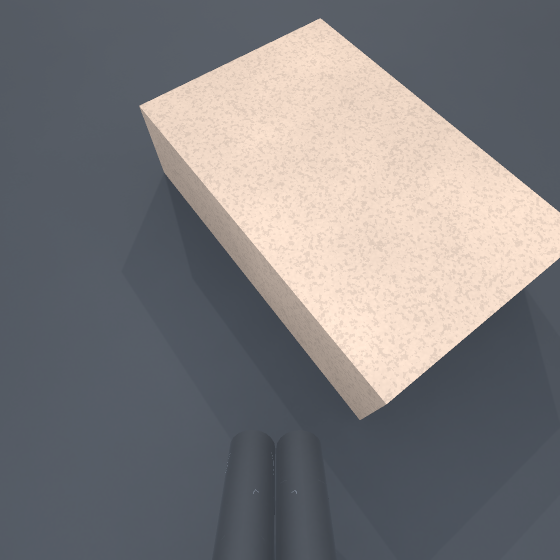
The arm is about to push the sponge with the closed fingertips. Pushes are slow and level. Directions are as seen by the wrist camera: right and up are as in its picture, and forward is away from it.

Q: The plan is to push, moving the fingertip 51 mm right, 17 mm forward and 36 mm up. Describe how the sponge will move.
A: It slides, and turns counterclockwise by about 30° (seen from above).

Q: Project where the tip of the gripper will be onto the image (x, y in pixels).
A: (461, 307)
